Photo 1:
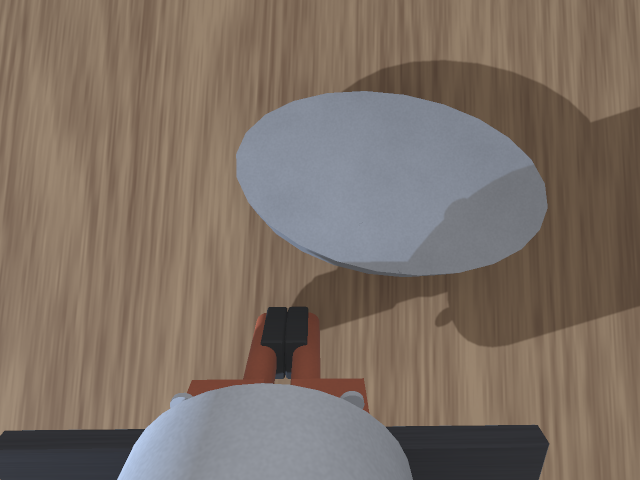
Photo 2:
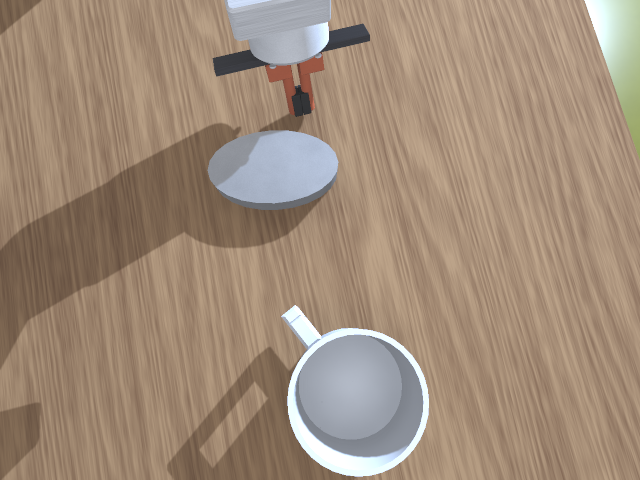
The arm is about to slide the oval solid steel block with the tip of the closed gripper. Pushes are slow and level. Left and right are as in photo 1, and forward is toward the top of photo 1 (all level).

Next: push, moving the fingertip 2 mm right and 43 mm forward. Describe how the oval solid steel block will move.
It slides, and turns clockwise by about 20° (seen from above).
